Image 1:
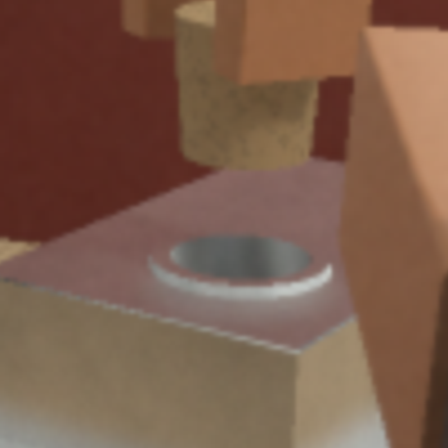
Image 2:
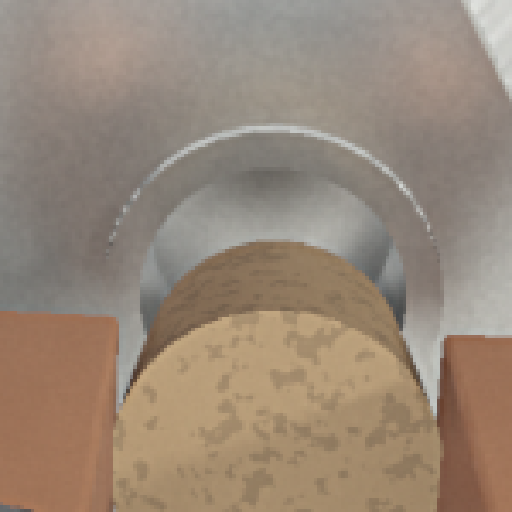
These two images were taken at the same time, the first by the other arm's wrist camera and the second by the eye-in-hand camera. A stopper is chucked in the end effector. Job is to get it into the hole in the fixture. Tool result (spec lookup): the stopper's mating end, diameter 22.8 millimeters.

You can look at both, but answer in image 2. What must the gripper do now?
It's lined up and straight, so slide it straight in.
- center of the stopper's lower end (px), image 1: (245, 153)
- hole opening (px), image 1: (241, 256)
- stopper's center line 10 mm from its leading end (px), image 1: (247, 93)
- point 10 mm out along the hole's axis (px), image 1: (243, 199)
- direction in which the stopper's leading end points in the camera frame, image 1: [-0.03, 0.95, 0.30]
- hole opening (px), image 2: (273, 299)
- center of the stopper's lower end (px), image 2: (275, 364)
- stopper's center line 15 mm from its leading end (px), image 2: (276, 429)
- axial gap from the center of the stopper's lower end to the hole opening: 18 mm
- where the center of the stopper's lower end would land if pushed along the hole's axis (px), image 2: (273, 298)
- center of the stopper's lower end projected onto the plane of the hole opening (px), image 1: (241, 256)
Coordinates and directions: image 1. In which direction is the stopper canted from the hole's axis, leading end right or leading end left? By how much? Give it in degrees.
0°
